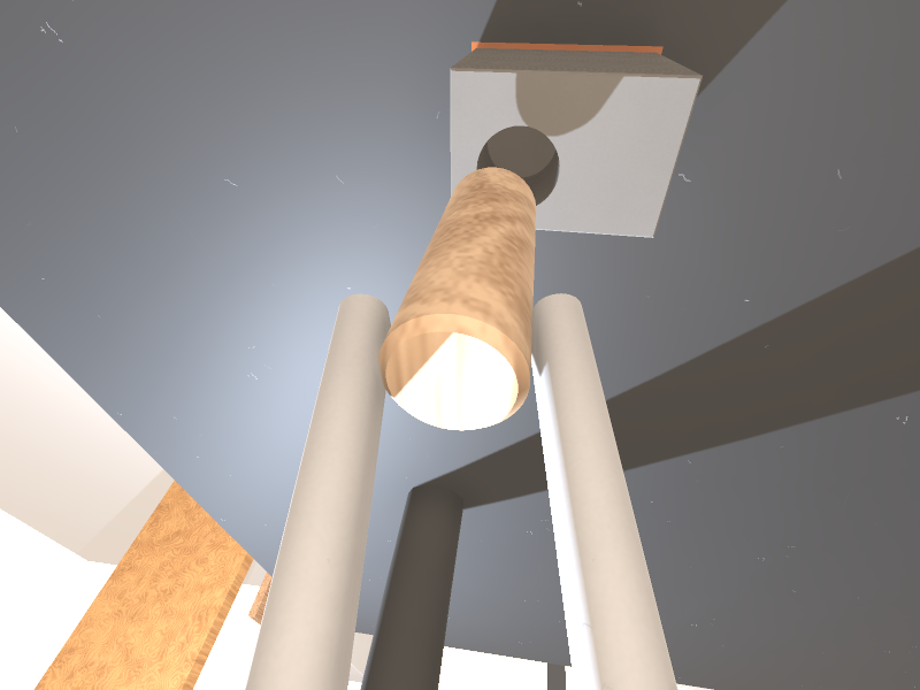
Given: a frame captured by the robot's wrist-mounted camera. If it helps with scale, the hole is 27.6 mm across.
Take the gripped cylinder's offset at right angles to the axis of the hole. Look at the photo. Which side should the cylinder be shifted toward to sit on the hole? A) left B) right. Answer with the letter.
B
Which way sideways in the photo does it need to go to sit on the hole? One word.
right
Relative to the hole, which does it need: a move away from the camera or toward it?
toward
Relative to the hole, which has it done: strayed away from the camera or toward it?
away
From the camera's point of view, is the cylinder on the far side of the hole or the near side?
The far side
